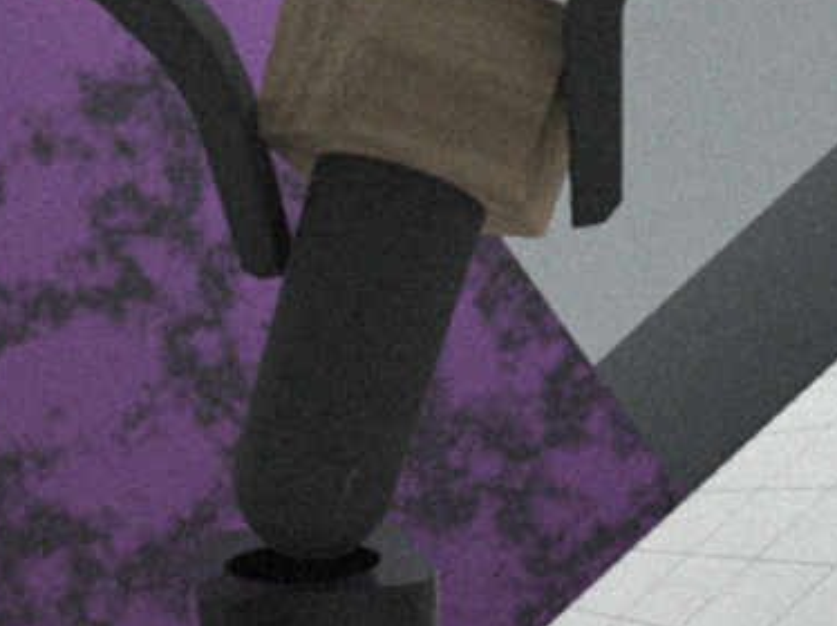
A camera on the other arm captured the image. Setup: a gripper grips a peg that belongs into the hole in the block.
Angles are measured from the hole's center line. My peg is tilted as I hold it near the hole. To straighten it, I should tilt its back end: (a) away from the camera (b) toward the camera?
b
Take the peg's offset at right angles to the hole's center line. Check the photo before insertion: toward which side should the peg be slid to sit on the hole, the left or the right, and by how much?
The right, 1.4 mm
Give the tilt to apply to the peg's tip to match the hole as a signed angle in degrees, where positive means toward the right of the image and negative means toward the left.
+20°
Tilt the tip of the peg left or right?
Right
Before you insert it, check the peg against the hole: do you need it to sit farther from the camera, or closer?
Farther
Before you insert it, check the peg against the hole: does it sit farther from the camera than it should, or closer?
Closer
